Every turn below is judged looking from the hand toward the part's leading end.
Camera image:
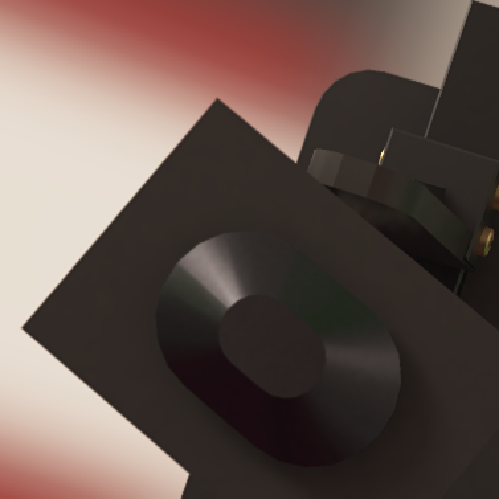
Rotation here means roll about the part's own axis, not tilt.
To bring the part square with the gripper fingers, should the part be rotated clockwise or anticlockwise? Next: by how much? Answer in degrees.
clockwise, 21°
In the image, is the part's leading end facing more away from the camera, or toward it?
toward
